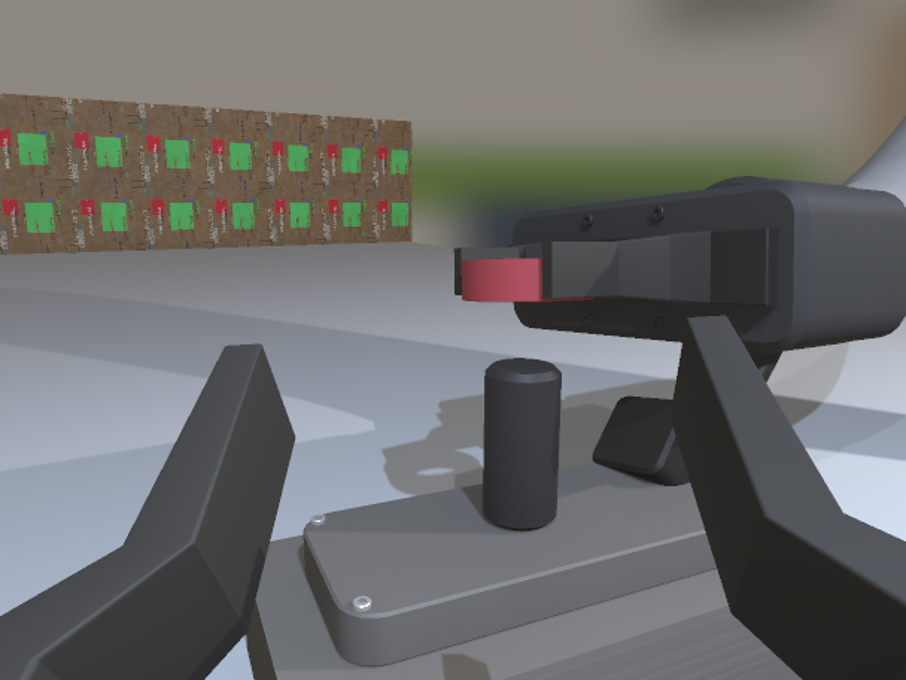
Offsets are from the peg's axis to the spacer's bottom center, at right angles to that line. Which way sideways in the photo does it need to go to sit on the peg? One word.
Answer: left
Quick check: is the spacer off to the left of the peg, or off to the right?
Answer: It's off to the right.
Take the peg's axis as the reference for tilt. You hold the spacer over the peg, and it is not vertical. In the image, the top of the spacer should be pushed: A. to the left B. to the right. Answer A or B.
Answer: B
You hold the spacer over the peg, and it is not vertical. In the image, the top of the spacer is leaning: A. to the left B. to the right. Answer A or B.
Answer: A
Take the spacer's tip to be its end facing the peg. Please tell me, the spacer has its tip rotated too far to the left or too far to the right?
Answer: Too far to the right.
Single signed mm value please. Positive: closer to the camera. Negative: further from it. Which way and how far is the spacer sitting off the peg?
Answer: -21.9
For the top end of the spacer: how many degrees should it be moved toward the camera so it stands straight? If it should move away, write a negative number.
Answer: +6°
